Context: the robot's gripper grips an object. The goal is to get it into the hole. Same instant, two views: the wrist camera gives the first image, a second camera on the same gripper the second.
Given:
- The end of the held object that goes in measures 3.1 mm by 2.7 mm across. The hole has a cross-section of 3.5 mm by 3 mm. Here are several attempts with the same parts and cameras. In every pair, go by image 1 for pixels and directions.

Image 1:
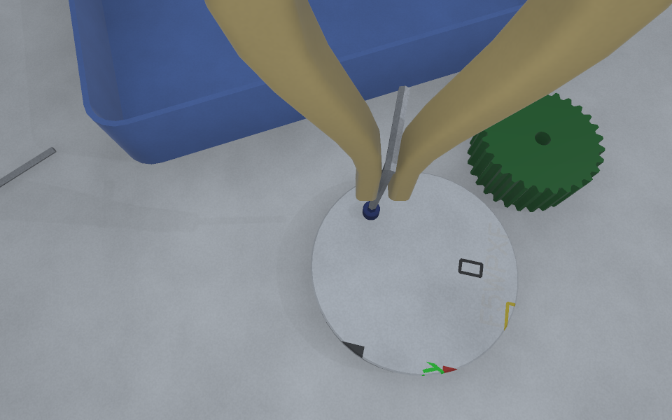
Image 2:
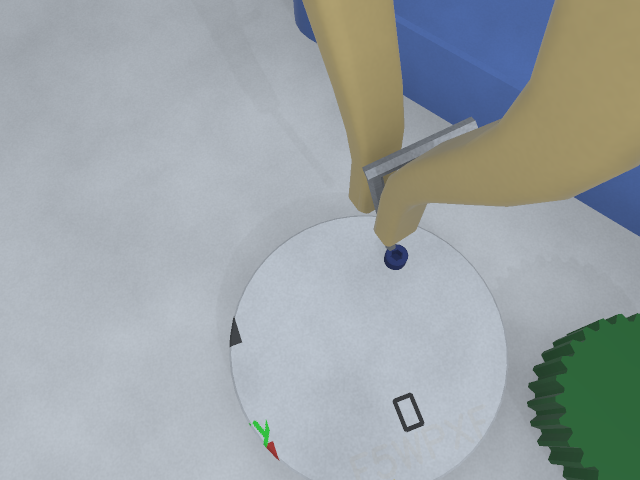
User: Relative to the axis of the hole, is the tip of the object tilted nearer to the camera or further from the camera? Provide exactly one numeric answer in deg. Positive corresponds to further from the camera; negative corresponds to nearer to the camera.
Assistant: 11.5
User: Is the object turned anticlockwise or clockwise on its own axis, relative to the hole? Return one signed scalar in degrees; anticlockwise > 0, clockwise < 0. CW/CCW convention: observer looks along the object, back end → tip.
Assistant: 1.7
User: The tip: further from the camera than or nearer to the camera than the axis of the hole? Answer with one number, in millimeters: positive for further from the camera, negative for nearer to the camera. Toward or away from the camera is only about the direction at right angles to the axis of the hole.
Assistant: -3.5
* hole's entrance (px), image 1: (371, 208)

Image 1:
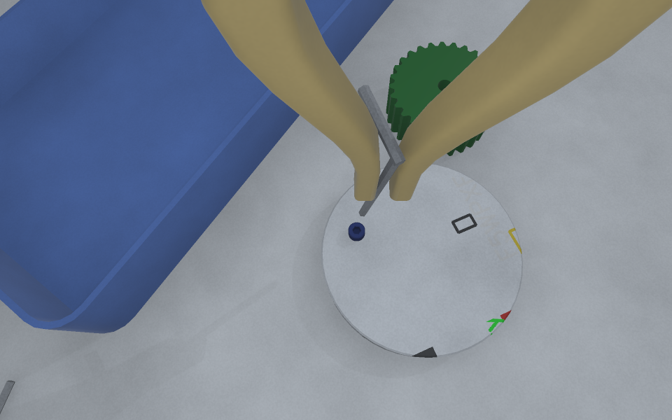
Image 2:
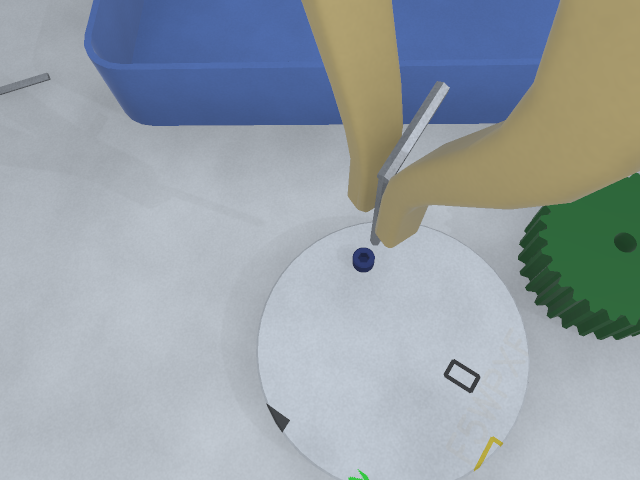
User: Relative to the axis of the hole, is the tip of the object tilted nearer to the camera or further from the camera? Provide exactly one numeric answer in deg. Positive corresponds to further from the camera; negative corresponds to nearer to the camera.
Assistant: 5.8
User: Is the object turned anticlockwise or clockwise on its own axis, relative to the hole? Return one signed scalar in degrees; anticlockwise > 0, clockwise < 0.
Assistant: 0.9
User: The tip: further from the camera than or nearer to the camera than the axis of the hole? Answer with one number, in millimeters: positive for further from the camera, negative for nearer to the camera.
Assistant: 2.0
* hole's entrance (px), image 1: (356, 230)

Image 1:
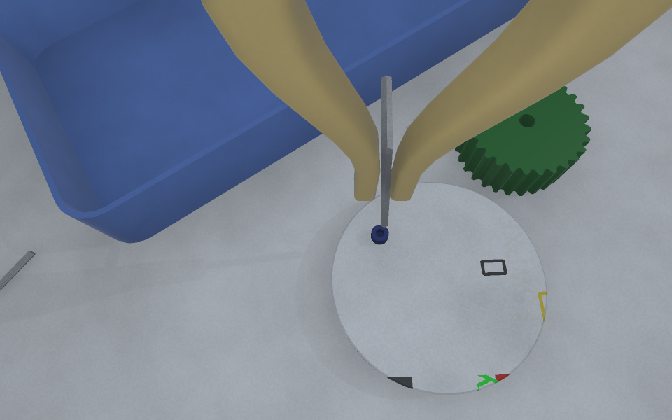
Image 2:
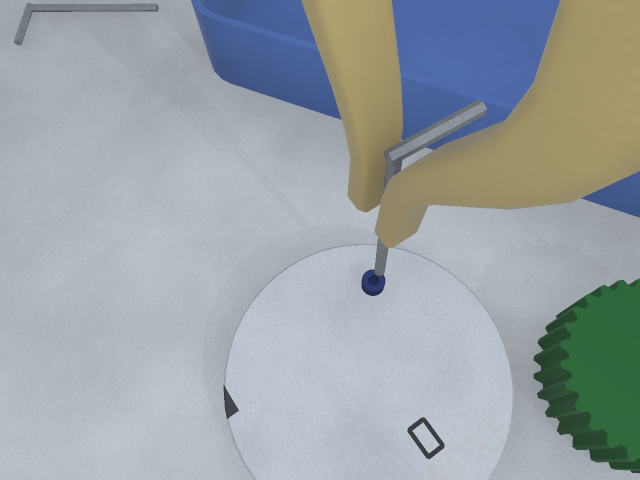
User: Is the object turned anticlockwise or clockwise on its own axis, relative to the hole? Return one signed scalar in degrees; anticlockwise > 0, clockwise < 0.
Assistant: -3.6
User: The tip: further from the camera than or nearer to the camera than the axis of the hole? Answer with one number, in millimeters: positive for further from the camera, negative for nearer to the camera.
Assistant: 0.7
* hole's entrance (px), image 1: (380, 232)

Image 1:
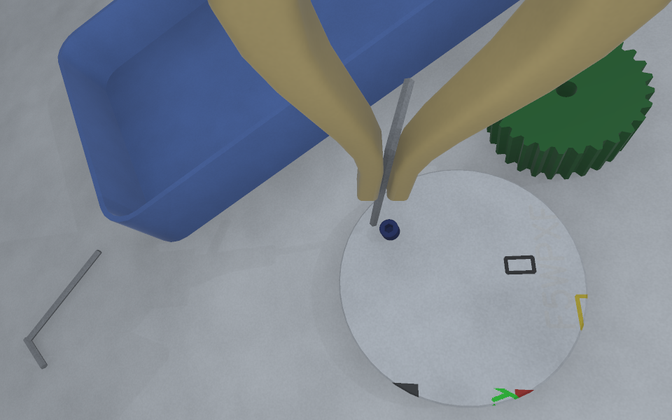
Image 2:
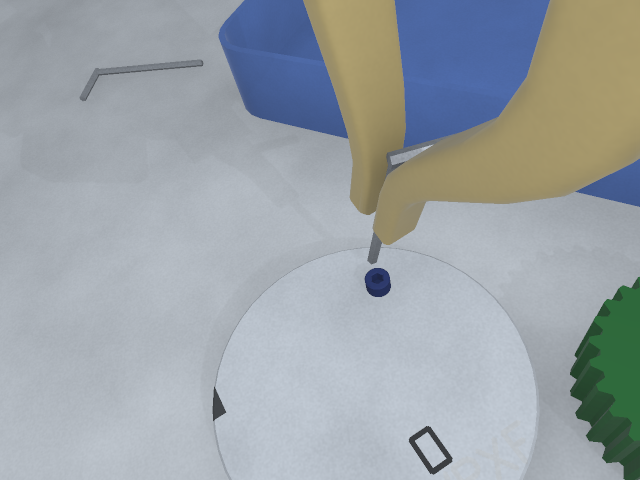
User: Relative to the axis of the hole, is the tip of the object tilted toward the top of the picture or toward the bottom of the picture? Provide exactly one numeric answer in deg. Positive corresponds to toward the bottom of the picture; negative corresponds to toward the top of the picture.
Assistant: 0.4
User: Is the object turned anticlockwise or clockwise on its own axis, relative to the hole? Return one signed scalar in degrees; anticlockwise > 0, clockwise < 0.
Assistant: -14.3
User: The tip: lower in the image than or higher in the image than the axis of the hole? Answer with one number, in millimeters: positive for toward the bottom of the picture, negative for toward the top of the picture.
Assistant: -2.3
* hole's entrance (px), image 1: (388, 227)

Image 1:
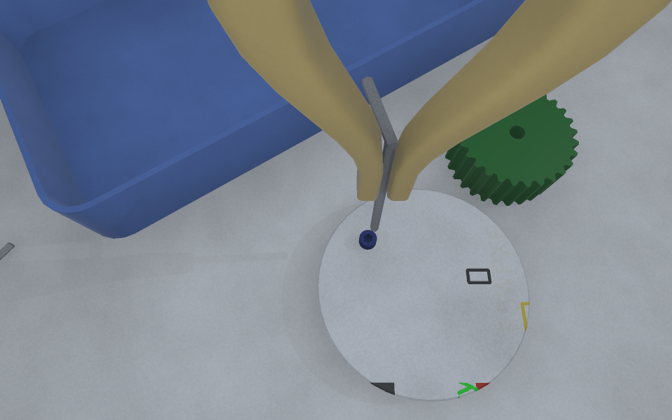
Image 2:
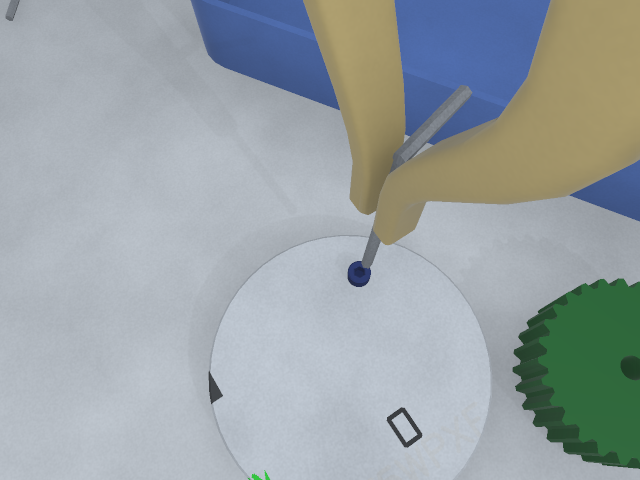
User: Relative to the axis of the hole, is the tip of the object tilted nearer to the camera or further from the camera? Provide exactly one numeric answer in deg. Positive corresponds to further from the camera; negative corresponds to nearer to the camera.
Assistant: -3.6
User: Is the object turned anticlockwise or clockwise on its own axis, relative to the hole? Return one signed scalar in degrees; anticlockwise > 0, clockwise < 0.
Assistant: 15.4
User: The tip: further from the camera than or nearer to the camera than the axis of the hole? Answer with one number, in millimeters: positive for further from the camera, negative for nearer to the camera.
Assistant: 1.0
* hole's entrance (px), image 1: (368, 238)
